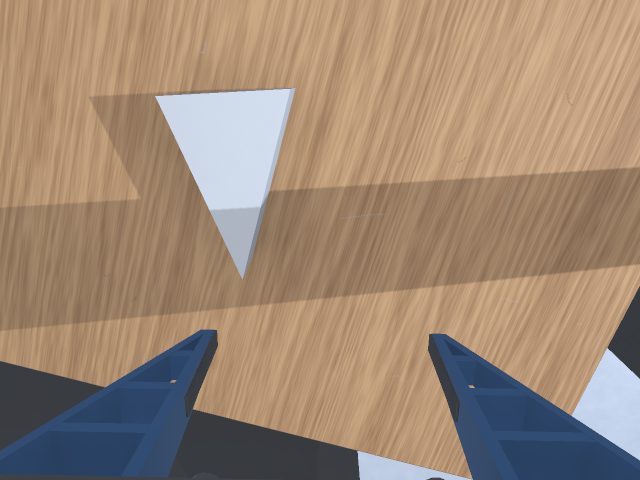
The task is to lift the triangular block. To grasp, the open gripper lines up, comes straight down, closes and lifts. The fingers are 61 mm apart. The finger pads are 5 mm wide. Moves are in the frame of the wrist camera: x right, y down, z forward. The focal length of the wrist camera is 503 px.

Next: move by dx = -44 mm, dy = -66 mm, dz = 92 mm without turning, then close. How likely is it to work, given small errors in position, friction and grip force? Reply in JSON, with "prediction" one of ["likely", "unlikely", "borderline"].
{"prediction": "unlikely"}

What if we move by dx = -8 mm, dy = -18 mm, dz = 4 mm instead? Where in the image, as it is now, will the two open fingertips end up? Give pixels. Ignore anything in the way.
(192, 276) and (397, 279)

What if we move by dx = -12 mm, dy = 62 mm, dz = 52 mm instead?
(213, 468) and (368, 471)
